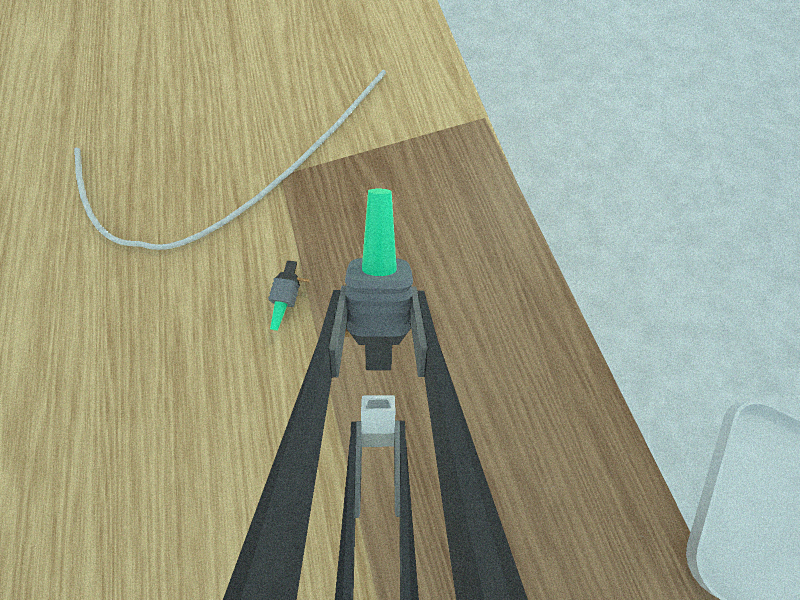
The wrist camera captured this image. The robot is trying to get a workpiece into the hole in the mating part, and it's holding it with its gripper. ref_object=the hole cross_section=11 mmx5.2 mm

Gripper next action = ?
It's lined up and straight, so slide it straight in.
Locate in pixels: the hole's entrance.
[378, 403]
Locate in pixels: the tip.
[378, 366]
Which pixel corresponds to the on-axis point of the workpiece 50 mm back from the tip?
[379, 254]
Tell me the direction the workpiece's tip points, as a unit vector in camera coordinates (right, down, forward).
[-0.04, 0.87, 0.50]
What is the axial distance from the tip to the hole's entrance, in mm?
21 mm
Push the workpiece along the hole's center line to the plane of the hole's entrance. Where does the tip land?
[378, 403]
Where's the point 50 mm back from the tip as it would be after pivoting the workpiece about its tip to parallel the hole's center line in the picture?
[379, 254]
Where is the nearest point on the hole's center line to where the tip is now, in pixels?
[378, 366]
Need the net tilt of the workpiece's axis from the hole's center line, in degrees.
0.0°
